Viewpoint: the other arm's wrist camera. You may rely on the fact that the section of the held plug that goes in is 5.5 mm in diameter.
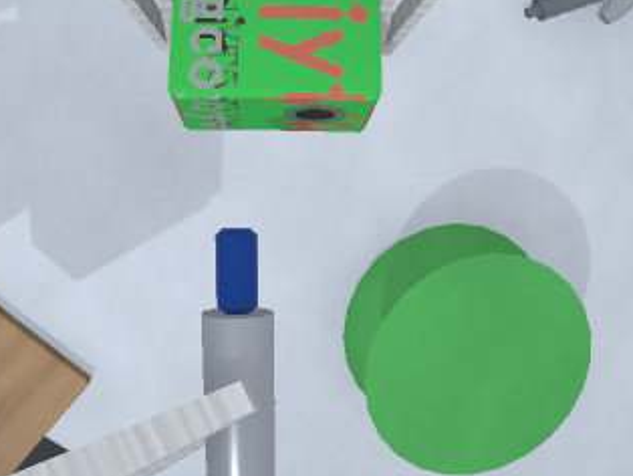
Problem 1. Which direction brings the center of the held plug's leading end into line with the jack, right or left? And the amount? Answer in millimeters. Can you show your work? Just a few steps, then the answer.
Tip at (236, 228), jack at (315, 114)
Gap along the axis ≈ 19.0 mm
Pushed straight in, it lands at (239, 88)
Its miss has a component of 75.5 px left
Scale that way ≈ 7.09 px/mm
Offset = 75.5 / 7.09 = 10.6 mm
Answer: right, 10.6 mm
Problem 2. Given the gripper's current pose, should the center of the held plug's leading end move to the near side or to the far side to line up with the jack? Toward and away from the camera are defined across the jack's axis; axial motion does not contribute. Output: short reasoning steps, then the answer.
Tip at (236, 228), jack at (315, 114)
Gap along the axis ≈ 19.0 mm
Pushed straight in, it lands at (239, 88)
Its miss has a component of 25.1 px to the near side
Scale that way ≈ 2.08 px/mm
Offset = 25.1 / 2.08 = 12.1 mm
Answer: far side
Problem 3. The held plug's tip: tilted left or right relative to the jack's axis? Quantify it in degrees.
left, 1 degree
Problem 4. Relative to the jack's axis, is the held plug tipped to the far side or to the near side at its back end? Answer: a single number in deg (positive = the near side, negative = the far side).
-10
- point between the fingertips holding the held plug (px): (260, 393)
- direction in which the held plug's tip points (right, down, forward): [-0.01, -0.99, -0.16]
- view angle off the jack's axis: 74 degrees
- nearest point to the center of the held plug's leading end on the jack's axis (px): (313, 240)
